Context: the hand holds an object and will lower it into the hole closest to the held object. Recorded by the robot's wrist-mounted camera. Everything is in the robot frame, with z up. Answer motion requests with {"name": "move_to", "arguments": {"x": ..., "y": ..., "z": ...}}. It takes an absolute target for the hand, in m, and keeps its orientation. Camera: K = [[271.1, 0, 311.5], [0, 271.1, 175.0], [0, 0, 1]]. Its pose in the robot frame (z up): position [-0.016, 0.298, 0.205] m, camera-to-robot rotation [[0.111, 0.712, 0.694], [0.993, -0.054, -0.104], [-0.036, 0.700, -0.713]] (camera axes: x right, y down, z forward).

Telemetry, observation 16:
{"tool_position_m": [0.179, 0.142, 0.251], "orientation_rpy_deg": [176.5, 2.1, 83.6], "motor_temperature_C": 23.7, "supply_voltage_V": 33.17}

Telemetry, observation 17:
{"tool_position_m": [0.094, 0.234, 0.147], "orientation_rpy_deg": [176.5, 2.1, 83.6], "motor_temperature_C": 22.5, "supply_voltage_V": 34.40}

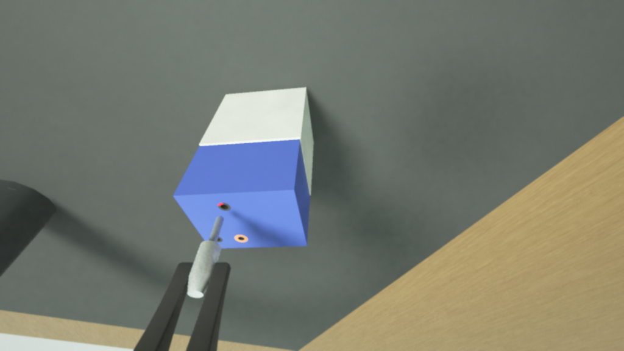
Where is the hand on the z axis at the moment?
0.147
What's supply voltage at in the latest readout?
34.40 V
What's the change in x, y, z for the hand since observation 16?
[-0.085, 0.092, -0.104]
